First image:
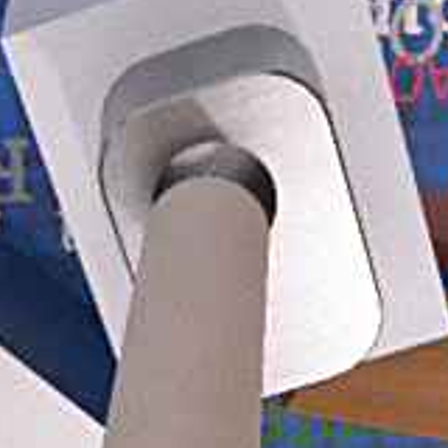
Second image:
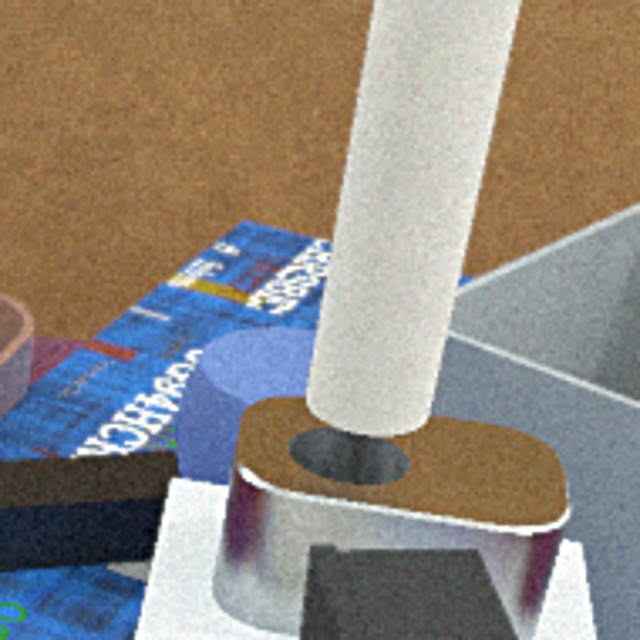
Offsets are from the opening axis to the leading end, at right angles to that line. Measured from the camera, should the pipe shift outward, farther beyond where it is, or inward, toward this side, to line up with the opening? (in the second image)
Outward

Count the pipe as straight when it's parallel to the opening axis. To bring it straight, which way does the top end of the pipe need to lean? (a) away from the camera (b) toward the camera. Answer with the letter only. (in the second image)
a

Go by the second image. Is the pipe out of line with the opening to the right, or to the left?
right

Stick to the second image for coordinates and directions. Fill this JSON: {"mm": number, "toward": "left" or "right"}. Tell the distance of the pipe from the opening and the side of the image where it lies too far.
{"mm": 1.0, "toward": "right"}
